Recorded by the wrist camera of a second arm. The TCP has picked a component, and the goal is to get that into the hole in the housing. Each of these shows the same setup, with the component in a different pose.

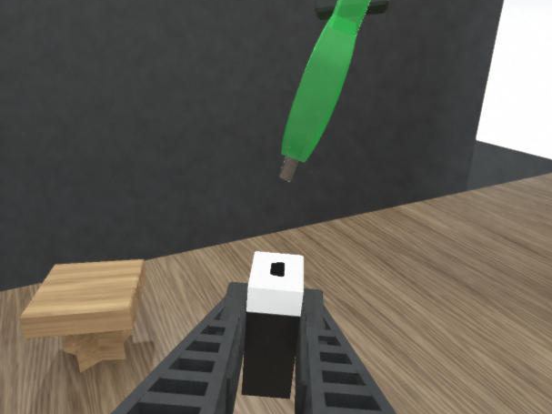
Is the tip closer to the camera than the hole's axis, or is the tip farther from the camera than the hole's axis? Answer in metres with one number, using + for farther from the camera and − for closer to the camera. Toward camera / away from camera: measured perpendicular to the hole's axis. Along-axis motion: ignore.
0.0024
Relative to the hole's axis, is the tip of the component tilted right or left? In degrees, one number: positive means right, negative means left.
-14

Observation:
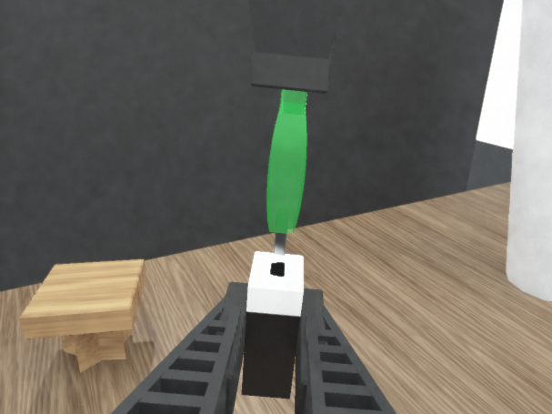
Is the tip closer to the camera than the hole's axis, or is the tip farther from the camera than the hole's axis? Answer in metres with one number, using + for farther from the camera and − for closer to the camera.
0.0000
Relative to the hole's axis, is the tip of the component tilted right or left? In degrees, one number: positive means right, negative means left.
0
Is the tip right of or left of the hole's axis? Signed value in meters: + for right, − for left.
0.0000

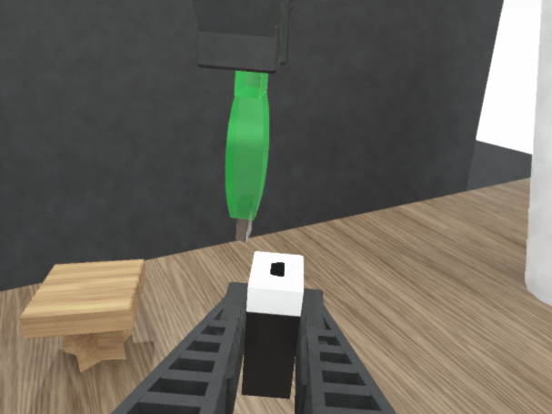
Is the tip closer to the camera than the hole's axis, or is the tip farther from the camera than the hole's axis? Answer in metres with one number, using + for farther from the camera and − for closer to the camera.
0.0009
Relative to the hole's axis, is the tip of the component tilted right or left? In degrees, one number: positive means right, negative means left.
0
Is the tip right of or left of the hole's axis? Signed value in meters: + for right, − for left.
-0.0078

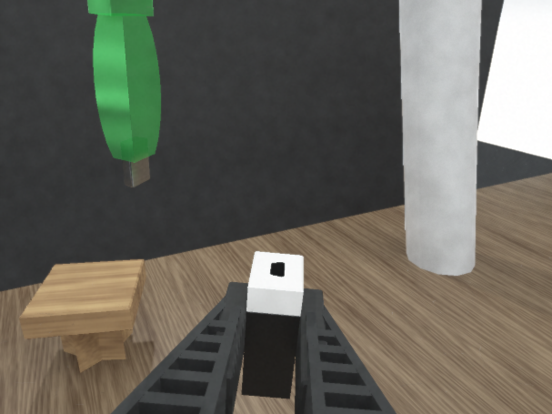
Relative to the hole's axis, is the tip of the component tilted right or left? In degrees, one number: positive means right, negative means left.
1
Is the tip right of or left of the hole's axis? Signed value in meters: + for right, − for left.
-0.0290

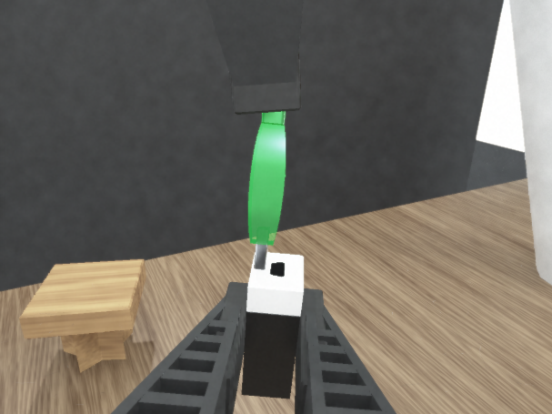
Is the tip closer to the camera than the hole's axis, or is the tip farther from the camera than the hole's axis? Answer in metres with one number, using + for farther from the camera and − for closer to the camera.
-0.0014
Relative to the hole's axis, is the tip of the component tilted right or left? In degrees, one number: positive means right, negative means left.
-1
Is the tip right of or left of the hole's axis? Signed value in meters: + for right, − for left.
-0.0038

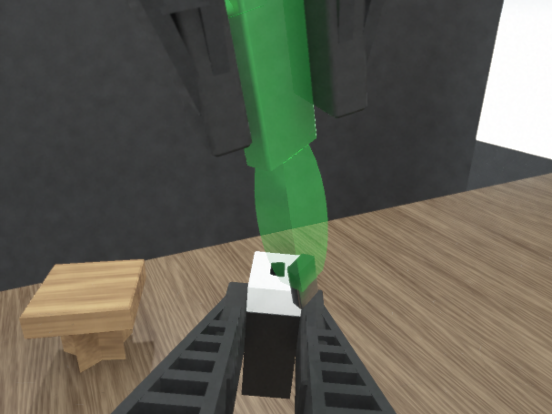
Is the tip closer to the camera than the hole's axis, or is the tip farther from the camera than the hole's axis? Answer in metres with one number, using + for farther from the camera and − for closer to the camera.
-0.0152
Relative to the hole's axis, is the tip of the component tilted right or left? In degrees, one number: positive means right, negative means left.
11
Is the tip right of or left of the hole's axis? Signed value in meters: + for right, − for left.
0.0060

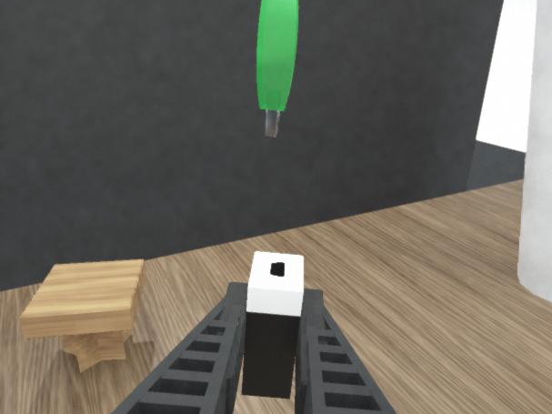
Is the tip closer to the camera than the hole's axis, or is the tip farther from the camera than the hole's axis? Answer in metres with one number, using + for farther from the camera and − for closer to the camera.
0.0089
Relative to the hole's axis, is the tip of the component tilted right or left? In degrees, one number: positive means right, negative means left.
0
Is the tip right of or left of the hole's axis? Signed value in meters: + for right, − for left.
-0.0038

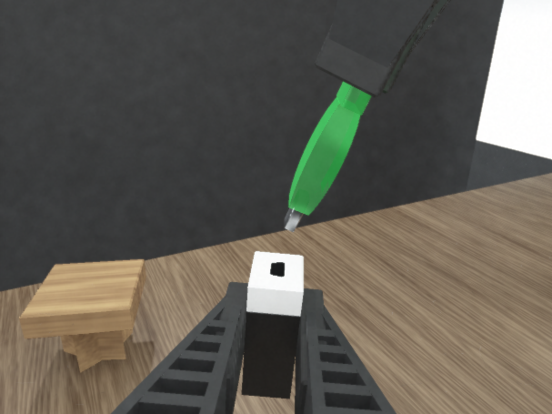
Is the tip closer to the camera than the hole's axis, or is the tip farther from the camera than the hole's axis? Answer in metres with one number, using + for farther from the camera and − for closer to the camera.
0.0081
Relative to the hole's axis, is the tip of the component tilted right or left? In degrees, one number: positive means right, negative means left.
-18
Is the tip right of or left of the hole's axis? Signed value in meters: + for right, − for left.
0.0015
